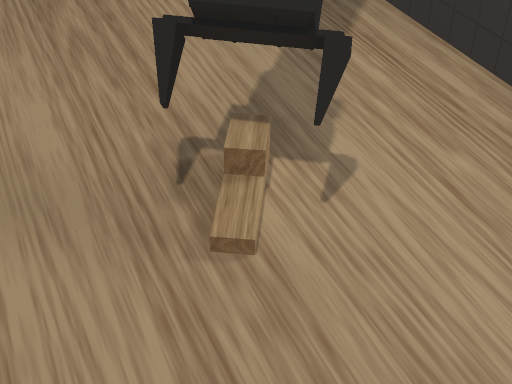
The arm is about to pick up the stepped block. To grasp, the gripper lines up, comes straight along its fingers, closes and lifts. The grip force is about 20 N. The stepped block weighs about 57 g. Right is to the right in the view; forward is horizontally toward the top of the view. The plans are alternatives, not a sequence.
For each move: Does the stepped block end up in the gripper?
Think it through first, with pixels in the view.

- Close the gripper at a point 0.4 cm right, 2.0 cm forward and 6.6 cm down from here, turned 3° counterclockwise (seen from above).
Open fingertips: [177, 169] and [311, 182]
Their height above the table: 1.2 cm
Way in: clear.
The fingers overlap it by 4.6 cm from their tips.
Width at the pads: 3.2 cm
Once gripped, the pads press on it head-on.
Weight: about 57 g
Center of mass: [244, 171]
The pads can hold that.
Answer: Yes

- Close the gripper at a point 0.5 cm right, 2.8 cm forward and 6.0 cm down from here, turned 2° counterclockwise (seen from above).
Open fingertips: [180, 157] and [313, 170]
Their height above the table: 1.8 cm
Way in: clear.
The fingers overlap it by 3.7 cm from their tips.
Width at the pads: 3.1 cm
Once gripped, the pads press on it head-on.
Weight: about 57 g
Center of mass: [244, 171]
The pads can hold that.
Answer: Yes

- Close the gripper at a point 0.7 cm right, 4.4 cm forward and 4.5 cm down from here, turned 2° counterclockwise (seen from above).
Open fingertips: [183, 129] and [315, 142]
Their height above the table: 3.3 cm
Way in: clear.
The fingers overlap it by 1.3 cm from their tips.
Width at the pads: 3.1 cm
Once gripped, the pads press on it head-on.
Weight: about 57 g
Center of mass: [244, 171]
The pads can hold that.
Answer: Yes

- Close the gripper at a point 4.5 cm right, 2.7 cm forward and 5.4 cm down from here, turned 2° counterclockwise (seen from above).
Open fingertips: [230, 152] and [365, 165]
Their height above the table: 2.4 cm
Way in: a finger hits the stepped block at [235, 122].
Answer: No

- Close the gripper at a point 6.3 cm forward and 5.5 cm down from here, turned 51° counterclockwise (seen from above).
Open fingertips: [188, 156] and [288, 113]
Their height above the table: 2.3 cm
Way in: clear.
The fingers overlap it by 1.7 cm from their tips.
They meet a corner or a slope.
That's too steep for friction to hold.
Answer: No

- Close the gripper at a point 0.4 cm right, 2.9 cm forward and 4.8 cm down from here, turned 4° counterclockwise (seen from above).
Open fingertips: [177, 144] and [312, 155]
Their height above the table: 3.0 cm
Way in: clear.
The fingers overlap it by 1.8 cm from their tips.
Width at the pads: 3.1 cm
Once gripped, the pads press on it head-on.
Weight: about 57 g
Center of mass: [244, 171]
The pads can hold that.
Answer: Yes

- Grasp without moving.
Open fingertips: [166, 107] and [314, 123]
Their height above the table: 7.8 cm
Way in: clear.
Between the pads: nothing. They close 4.8 cm to the side of it.
Answer: No

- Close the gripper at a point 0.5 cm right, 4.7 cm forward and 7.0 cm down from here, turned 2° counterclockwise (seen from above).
Open fingertips: [182, 154] and [310, 167]
Their height above the table: 0.8 cm
Way in: clear.
The fingers overlap it by 3.4 cm from their tips.
Width at the pads: 3.2 cm
Once gripped, the pads press on it head-on.
Weight: about 57 g
Center of mass: [244, 171]
The pads can hold that.
Answer: Yes
